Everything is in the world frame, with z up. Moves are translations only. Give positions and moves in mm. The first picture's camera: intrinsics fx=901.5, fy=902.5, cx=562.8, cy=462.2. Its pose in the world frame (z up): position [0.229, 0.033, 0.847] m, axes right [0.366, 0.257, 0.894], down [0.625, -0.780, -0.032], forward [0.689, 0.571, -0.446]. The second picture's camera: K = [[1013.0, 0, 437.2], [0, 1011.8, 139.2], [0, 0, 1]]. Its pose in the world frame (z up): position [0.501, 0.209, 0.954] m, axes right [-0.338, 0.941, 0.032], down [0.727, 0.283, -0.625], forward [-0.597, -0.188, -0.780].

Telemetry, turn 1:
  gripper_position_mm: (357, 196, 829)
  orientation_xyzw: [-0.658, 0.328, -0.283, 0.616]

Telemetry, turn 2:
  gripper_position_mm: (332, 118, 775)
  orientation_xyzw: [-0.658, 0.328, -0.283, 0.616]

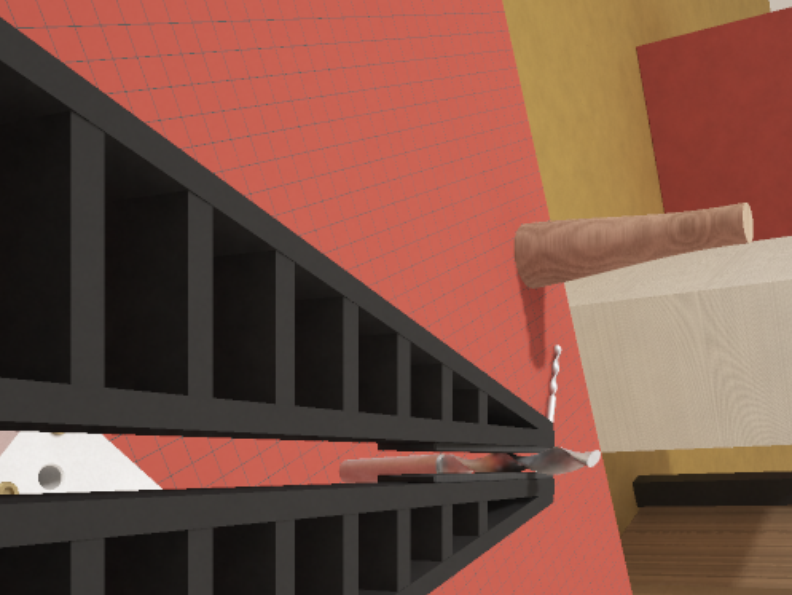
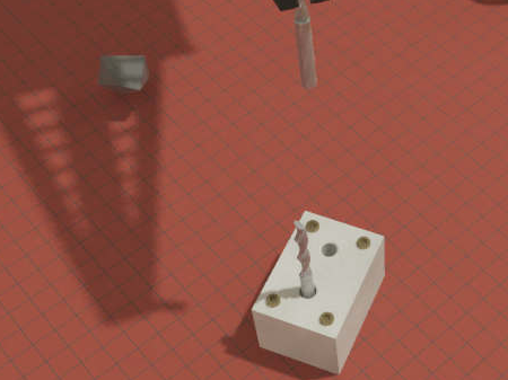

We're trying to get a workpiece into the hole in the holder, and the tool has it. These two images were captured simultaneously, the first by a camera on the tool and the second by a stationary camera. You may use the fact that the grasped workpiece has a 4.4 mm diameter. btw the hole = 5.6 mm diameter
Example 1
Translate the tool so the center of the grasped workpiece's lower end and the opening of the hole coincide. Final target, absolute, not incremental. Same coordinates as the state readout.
(332, 119, 689)

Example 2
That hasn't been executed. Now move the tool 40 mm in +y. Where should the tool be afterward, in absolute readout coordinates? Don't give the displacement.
(332, 158, 775)

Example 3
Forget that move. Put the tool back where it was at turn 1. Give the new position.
(357, 196, 829)
